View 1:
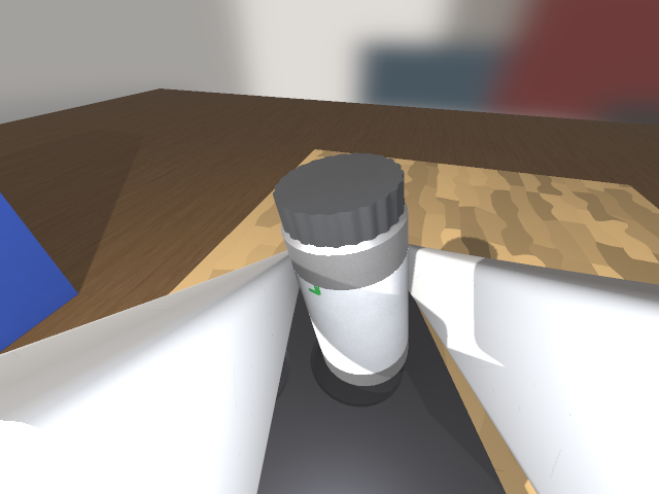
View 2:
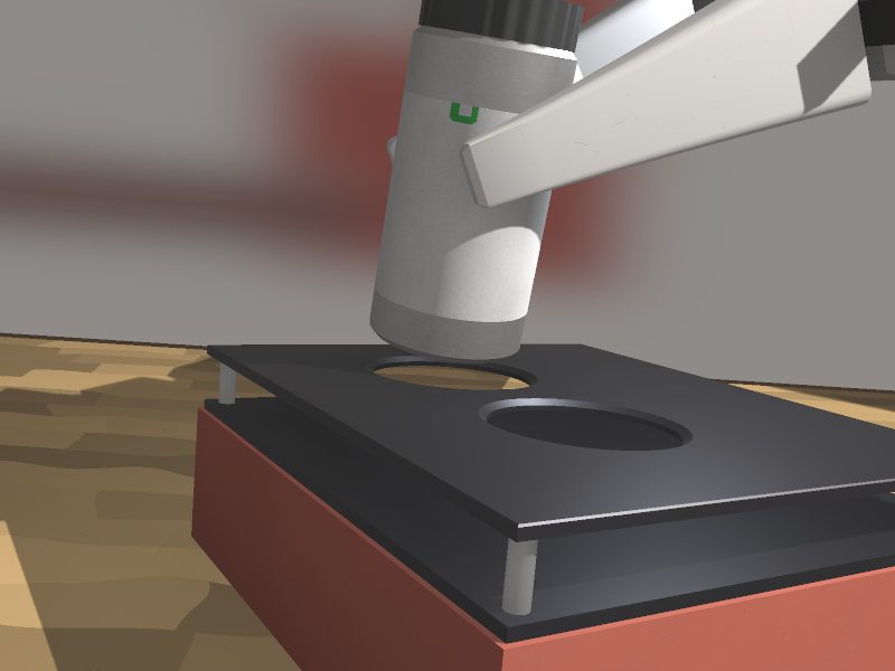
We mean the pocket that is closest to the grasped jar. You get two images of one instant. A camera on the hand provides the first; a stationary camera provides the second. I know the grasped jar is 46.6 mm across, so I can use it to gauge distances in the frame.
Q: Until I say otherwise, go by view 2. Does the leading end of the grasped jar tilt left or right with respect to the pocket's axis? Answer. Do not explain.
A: left
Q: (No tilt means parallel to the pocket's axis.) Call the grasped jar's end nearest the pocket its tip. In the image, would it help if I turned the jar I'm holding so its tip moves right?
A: Yes
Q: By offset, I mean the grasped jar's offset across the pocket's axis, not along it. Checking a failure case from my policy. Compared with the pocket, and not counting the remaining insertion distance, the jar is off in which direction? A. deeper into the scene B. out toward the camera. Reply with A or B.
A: A
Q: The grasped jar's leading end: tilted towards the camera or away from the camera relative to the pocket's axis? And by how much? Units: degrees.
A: away, 9 deg
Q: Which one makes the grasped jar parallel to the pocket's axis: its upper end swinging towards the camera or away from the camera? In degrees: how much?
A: away, 9 deg
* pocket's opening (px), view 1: (356, 358)
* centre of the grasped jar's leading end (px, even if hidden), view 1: (364, 345)
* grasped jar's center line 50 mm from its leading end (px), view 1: (354, 283)
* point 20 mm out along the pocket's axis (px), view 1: (359, 337)
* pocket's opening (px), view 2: (452, 371)
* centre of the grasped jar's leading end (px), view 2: (443, 338)
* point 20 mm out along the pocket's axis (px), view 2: (457, 306)
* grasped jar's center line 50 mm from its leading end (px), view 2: (472, 176)
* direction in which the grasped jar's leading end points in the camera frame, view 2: [-0.17, 0.94, 0.29]
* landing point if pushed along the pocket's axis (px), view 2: (441, 369)
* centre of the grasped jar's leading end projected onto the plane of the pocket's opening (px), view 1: (363, 355)
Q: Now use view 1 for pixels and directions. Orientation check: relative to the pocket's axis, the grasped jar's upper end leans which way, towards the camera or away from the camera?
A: towards
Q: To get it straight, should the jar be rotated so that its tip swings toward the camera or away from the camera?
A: Toward the camera
